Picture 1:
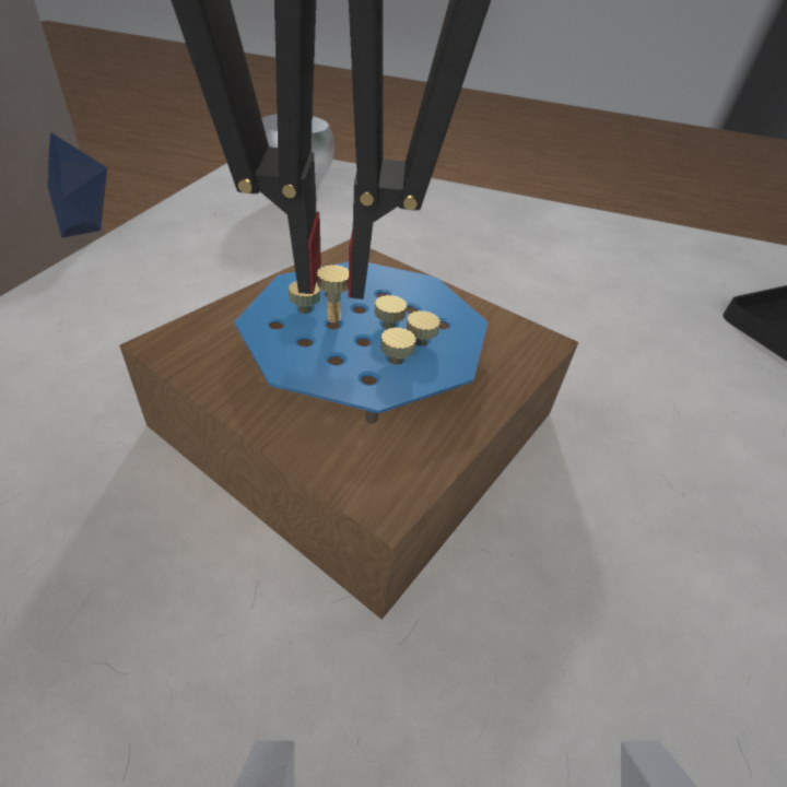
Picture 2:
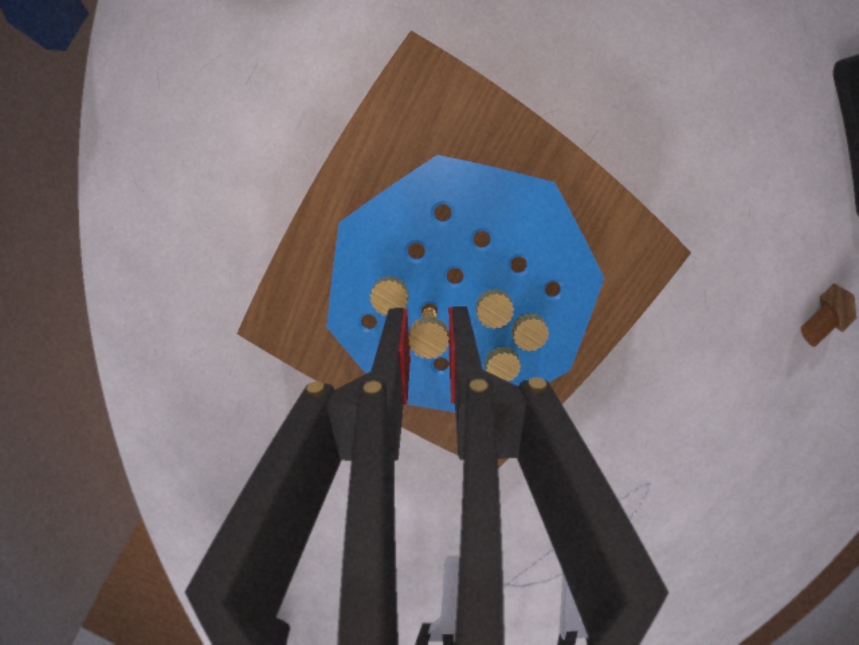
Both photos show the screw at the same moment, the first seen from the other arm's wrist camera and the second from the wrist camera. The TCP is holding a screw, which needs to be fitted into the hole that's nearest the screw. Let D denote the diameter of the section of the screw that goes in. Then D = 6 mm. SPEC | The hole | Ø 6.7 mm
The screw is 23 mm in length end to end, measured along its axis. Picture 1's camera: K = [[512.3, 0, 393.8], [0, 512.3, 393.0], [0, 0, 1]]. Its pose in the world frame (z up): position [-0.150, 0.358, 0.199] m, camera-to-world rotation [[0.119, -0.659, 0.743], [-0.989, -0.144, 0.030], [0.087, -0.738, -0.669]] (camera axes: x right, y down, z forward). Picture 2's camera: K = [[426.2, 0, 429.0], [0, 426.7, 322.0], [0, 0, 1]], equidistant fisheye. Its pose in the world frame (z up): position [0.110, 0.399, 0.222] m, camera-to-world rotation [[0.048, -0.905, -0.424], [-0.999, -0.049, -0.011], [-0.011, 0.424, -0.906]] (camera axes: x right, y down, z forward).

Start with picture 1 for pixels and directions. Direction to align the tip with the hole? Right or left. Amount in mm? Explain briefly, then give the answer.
Tip at (333, 319), hole at (333, 323)
Gap along the axis ≈ 2.5 mm
Pushed straight in, it lands at (333, 323)
Its miss has a component of 0.0 px right
Scale that way ≈ 2.21 px/mm
Offset = 0.0 / 2.21 = 0.0 mm
Answer: 0.0 mm
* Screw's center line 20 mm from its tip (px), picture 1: (334, 280)
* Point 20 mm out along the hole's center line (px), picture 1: (333, 285)
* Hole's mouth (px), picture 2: (429, 311)
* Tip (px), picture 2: (429, 314)
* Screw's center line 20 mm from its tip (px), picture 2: (428, 337)
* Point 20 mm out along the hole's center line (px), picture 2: (428, 334)
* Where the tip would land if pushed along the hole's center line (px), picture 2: (429, 311)
